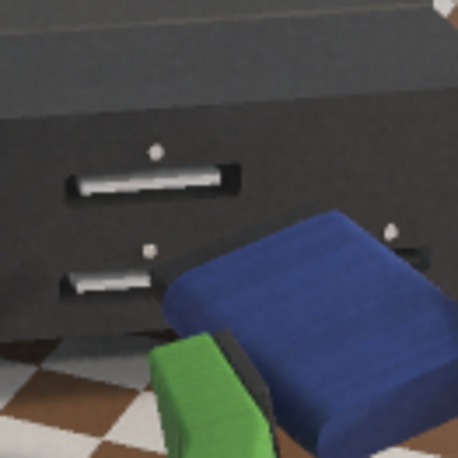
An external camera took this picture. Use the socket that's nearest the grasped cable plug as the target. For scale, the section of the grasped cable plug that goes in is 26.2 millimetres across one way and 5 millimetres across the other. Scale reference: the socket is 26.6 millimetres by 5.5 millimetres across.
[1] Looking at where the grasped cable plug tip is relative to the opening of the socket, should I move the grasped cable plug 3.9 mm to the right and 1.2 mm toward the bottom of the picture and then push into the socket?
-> Not yet. That move goes the wrong way. Tilt the grasped cable plug's tail end 13° to the left, pivoting on its tip. Twist it 14° clockwise, as seen from its tail end. Shift the grasped cable plug 3.9 mm to the left and 1.2 mm toward the bottom of the picture. Then guide it straight in.
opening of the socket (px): (153, 186)
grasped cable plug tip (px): (231, 248)
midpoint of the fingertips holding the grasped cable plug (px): (354, 348)
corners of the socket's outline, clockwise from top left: (65, 175), (242, 162), (239, 196), (63, 209)
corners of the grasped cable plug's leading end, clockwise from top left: (146, 269), (311, 198), (315, 228), (151, 299)
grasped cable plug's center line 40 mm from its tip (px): (391, 384)
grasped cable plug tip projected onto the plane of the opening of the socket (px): (179, 177)
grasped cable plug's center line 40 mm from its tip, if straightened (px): (329, 383)
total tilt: 13°
